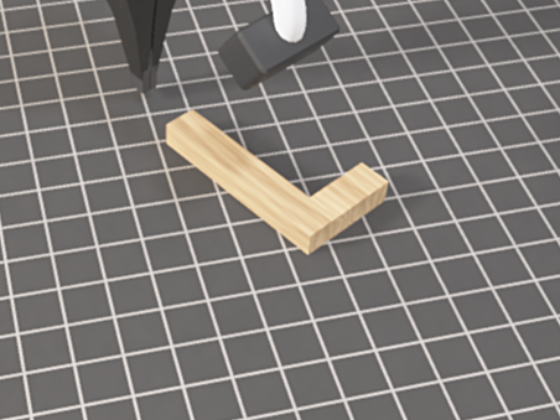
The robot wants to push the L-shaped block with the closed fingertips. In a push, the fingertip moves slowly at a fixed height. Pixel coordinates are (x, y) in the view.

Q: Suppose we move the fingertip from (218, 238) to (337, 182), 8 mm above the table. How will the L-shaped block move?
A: It slides, and turns counterclockwise by about 35° (seen from above).
